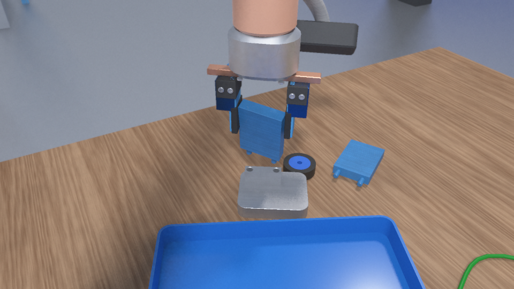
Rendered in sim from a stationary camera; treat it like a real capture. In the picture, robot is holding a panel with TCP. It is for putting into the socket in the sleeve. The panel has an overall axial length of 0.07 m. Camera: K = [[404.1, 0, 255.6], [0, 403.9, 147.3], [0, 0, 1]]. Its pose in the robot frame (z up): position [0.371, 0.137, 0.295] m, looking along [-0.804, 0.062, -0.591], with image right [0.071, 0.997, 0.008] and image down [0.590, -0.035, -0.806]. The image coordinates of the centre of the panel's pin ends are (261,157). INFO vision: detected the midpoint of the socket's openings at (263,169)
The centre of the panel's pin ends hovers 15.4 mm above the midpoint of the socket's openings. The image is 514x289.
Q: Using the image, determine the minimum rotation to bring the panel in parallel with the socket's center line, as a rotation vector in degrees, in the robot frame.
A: [-2, -16, 0]
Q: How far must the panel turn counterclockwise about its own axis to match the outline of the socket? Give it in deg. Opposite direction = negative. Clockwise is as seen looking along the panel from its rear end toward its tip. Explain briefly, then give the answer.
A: Across its tip, its midline runs from (246,152) to (276,162)
Matched to the socket, that would run from (245,156) to (277,157)
So it's rolled about 21° clockwise
Answer: 21
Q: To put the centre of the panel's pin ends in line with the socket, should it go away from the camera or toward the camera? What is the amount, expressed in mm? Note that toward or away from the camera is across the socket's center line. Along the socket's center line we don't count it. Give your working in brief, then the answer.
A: Tip at (261,157), socket at (263,169)
Gap along the axis ≈ 15.4 mm
Pushed straight in, it lands at (261,169)
Its miss has a component of 0.6 px away from the camera
Scale that way ≈ 0.61 px/mm
Offset = 0.6 / 0.61 = 1.0 mm
Answer: Toward, 1.0 mm
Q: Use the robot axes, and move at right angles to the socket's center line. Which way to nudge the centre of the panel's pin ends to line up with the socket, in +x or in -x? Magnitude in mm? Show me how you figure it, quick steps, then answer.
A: Move right ≈ 1.9 mm, along [0.10, 1.00, 0.00]
Move away from the camera ≈ -0.9 mm, along [-1.00, 0.10, 0.00]
x: 1.9 × 0.1 + -0.9 × -1.0 = 1.1 mm
Answer: +x, 1.1 mm
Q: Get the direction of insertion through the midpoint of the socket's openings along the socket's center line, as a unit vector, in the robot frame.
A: [0.00, 0.00, -1.00]
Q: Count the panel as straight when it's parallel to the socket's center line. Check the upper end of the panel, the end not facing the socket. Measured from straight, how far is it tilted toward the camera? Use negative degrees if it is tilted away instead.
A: 16°
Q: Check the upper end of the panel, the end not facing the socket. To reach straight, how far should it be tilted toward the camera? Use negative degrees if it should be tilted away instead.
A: -16°
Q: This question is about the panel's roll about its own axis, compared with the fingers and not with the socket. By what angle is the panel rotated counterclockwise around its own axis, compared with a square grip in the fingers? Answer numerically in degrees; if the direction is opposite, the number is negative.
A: -15
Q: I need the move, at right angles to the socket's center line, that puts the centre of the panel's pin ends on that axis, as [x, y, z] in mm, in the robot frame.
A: [1.1, 1.8, 0.0]
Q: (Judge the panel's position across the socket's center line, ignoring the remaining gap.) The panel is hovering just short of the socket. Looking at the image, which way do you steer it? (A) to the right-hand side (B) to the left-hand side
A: A
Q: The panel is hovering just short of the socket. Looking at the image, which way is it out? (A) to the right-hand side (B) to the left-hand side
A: B
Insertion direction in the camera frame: [-0.01, 0.81, 0.59]
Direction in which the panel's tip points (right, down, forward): [0.00, 0.62, 0.79]
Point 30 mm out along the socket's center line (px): (263,146)
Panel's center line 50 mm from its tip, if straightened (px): (262,115)
